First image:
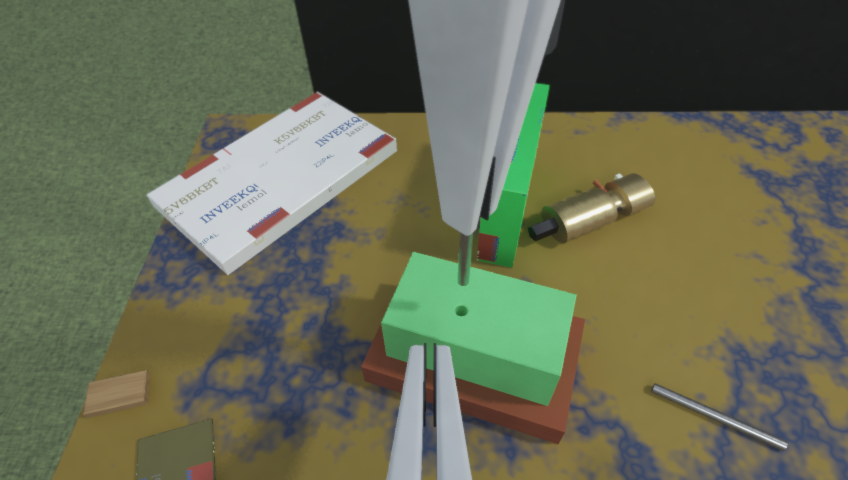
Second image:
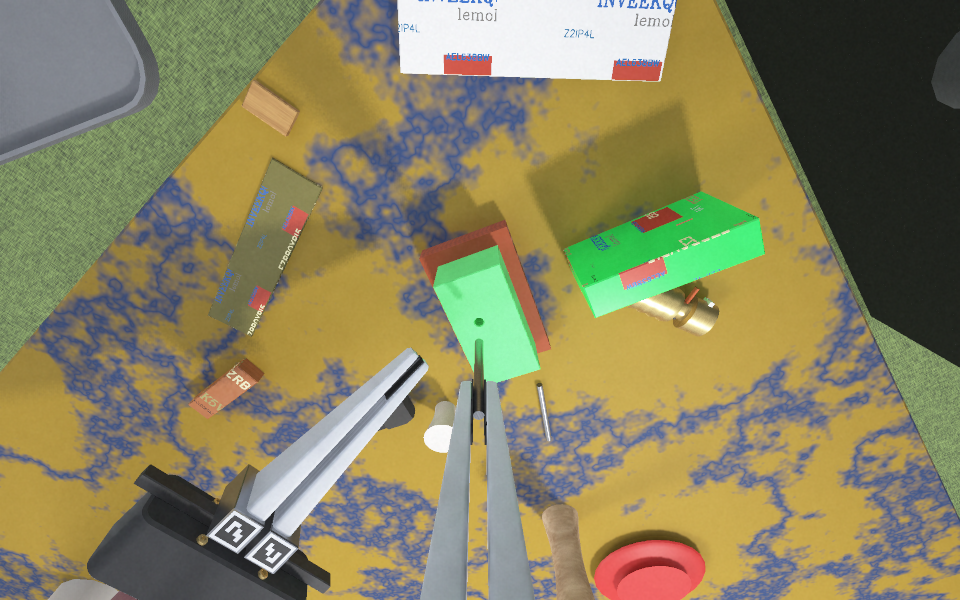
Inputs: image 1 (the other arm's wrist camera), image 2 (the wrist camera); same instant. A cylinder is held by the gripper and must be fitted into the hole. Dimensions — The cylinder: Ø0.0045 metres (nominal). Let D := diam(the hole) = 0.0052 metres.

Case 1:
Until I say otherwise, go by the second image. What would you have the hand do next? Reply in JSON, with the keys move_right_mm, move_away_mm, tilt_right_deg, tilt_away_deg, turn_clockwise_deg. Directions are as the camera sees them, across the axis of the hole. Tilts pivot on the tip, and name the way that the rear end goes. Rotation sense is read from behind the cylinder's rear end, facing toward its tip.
{"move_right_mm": 0.0, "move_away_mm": 0.0, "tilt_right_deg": 0, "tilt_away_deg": 0, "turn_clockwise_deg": 0}
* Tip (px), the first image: (463, 281)
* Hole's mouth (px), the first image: (461, 310)
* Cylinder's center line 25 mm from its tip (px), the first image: (466, 239)
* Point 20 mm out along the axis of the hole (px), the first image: (463, 282)
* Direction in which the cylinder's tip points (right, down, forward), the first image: [0.02, 0.63, 0.78]
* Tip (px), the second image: (479, 342)
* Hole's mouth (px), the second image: (479, 322)
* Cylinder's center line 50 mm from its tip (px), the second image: (478, 407)
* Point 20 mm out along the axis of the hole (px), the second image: (479, 341)
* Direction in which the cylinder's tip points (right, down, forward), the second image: [0.01, -0.45, 0.90]
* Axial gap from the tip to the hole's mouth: 21 mm
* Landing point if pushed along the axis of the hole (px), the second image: (479, 322)
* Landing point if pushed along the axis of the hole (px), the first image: (461, 310)
